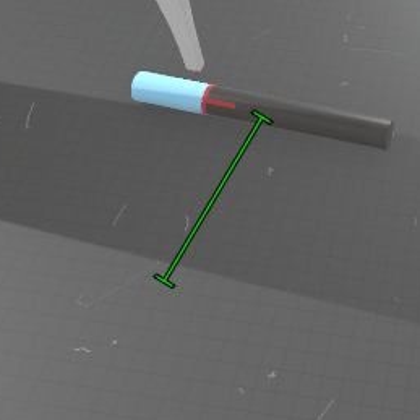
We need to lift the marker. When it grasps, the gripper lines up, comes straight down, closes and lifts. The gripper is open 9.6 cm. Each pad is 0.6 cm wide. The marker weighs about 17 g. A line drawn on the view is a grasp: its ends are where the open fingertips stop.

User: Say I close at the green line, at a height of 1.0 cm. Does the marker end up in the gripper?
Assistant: No.
